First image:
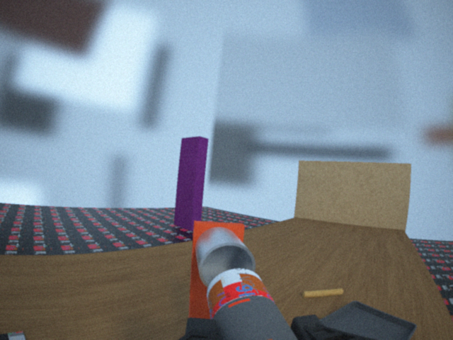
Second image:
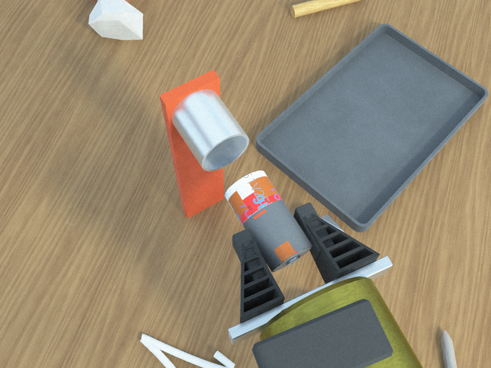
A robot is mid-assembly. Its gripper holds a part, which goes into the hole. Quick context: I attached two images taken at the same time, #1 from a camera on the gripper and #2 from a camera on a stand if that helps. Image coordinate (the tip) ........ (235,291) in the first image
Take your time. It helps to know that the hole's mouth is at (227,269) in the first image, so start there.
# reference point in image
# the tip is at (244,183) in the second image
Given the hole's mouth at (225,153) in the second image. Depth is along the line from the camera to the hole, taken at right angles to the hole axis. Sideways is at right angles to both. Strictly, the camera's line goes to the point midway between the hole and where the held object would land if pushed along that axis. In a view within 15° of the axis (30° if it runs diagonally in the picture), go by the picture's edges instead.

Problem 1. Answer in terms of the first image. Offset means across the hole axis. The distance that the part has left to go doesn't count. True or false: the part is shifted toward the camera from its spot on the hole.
False
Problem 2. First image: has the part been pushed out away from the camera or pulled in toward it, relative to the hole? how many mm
pushed out away from the camera, 1.5 mm
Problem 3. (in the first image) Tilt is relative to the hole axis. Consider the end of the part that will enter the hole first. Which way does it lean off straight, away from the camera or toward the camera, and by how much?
Toward the camera, 6°
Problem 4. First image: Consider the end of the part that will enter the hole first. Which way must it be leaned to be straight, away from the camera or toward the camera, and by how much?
Away from the camera, 6°
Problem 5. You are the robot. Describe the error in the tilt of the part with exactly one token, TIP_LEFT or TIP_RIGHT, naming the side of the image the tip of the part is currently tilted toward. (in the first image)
TIP_RIGHT
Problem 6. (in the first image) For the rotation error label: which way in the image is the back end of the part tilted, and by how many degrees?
Left, 3°
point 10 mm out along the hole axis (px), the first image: (231,277)
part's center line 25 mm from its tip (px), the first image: (249,328)
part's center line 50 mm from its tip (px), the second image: (292,259)
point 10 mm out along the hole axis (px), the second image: (234,166)
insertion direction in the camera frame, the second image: [-0.53, -0.76, 0.38]
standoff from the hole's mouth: 21.3 mm
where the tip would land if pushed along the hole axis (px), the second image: (224,155)
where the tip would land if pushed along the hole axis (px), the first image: (226,272)
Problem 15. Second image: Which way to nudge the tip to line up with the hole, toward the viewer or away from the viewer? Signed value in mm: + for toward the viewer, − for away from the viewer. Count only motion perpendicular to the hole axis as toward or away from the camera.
1.8
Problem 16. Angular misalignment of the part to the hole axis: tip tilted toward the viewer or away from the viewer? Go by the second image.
toward
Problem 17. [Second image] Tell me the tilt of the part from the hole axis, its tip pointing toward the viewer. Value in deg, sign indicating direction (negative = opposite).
6
